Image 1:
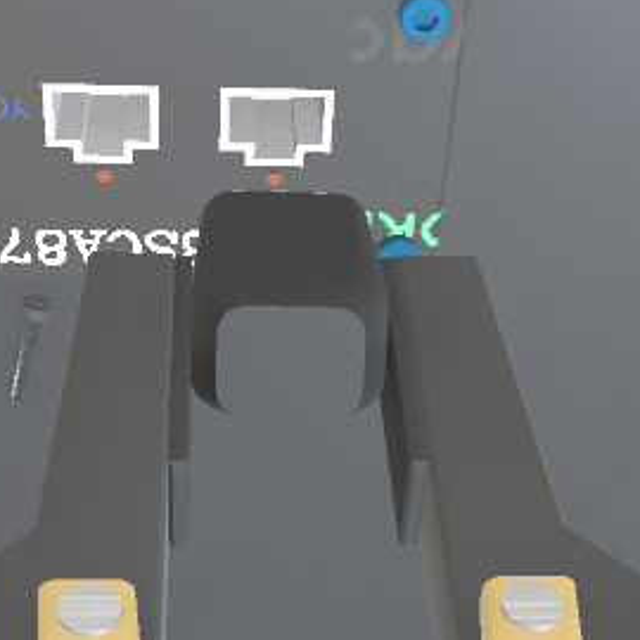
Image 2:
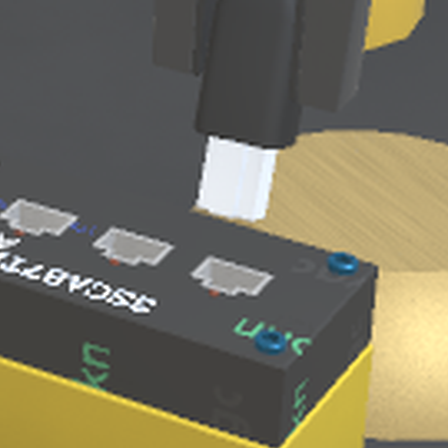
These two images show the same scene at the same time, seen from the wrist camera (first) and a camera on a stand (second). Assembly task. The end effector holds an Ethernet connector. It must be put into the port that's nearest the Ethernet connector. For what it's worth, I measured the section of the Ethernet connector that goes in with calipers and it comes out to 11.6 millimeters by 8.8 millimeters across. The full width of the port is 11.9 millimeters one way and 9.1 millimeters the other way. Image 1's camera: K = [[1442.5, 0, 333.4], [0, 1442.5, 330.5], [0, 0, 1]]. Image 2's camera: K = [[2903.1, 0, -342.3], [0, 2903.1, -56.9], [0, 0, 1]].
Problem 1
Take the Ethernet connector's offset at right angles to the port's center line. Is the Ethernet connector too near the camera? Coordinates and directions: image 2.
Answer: Yes

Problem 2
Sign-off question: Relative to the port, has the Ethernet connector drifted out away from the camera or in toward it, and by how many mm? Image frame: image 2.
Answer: In toward the camera, 3.4 mm

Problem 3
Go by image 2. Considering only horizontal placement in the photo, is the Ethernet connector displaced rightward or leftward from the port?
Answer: It's displaced leftward.

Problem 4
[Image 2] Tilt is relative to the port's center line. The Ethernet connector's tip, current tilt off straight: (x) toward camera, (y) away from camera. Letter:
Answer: x

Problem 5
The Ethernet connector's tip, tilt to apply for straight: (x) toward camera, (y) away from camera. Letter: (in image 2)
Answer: y

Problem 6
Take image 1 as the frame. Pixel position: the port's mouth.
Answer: (276, 120)

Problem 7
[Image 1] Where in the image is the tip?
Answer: (280, 217)

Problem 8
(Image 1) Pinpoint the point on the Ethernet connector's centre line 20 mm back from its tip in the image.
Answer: (284, 270)

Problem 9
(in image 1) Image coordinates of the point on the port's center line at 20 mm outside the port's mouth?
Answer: (282, 212)

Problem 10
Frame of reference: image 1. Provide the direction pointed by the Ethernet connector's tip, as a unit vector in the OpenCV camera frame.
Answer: [-0.05, -0.35, 0.94]

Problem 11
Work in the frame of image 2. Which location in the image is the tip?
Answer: (230, 213)

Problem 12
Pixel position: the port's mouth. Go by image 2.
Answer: (231, 276)

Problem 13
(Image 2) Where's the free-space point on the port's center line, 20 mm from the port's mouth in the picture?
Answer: (239, 187)

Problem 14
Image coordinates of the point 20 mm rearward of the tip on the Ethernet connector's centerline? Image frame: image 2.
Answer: (248, 113)

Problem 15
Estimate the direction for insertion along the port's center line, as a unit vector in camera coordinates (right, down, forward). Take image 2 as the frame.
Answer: [0.01, 0.91, 0.40]

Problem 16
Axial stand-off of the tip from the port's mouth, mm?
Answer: 16.0 mm

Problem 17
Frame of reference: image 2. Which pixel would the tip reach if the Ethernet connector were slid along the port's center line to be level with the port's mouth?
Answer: (224, 283)

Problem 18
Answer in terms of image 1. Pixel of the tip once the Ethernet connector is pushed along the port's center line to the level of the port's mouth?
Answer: (276, 145)

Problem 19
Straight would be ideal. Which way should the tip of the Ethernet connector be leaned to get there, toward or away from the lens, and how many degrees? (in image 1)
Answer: Toward the lens, 19°

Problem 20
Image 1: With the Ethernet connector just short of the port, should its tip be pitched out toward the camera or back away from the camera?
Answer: Out toward the camera
